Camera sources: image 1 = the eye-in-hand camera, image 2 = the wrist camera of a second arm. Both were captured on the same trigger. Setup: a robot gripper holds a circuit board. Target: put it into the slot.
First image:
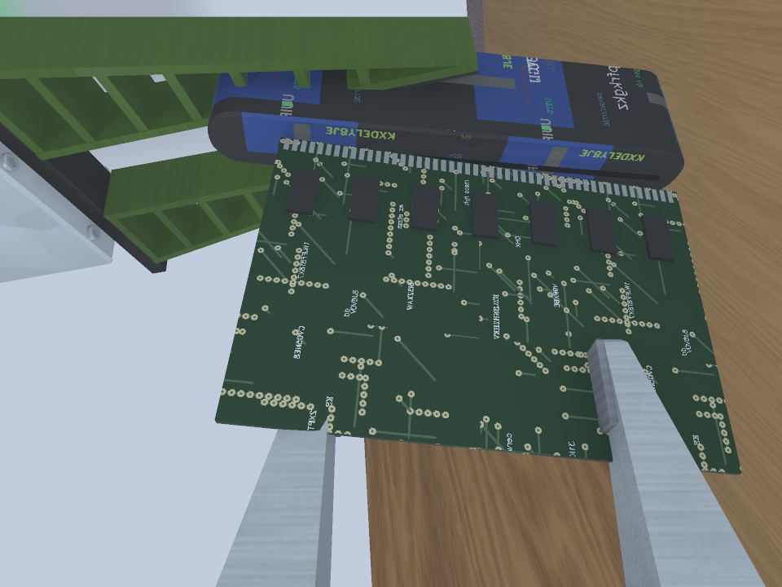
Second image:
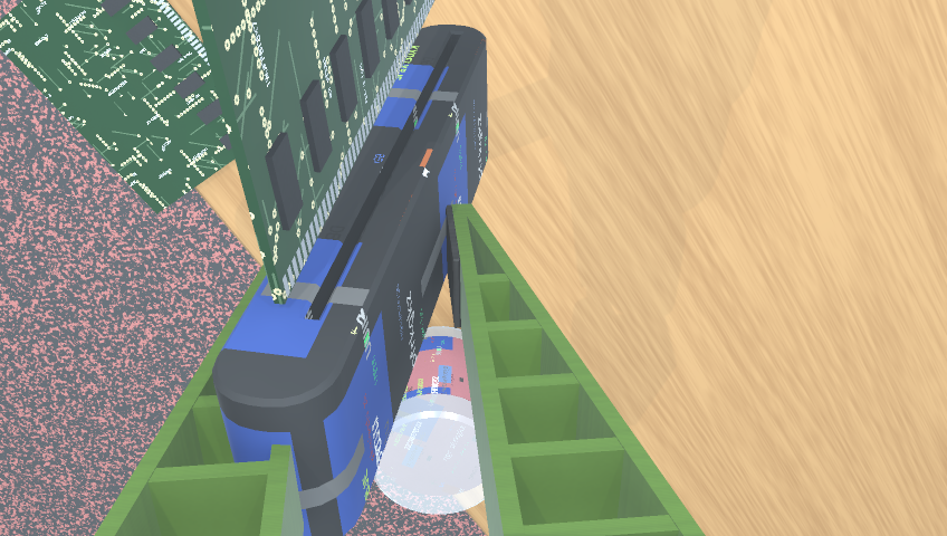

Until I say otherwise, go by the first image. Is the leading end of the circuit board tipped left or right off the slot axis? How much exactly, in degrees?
Right, 3 deg
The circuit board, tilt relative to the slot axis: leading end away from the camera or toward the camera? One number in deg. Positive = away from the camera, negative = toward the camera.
3
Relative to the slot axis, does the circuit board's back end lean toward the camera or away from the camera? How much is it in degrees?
Toward, 3 deg
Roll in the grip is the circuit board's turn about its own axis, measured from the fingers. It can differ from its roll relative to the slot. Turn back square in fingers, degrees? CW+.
-9°
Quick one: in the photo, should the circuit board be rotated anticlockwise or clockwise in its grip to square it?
It should be rotated anticlockwise in its grip.
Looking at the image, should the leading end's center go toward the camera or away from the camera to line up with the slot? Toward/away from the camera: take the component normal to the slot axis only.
Away
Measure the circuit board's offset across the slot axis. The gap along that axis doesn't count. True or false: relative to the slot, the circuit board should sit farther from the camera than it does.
True
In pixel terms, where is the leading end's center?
(483, 166)
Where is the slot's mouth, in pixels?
(477, 164)
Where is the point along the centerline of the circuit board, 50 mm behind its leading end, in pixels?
(485, 351)
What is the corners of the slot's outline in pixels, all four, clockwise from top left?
(289, 145), (653, 176), (649, 181), (289, 151)
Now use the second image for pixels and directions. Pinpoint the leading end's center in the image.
(373, 117)
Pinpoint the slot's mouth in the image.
(399, 142)
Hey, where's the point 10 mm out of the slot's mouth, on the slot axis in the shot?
(395, 92)
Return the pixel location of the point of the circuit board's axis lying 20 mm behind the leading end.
(357, 15)
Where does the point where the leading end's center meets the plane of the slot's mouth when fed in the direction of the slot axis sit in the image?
(375, 140)
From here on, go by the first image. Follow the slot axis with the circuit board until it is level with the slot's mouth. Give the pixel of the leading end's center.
(481, 152)
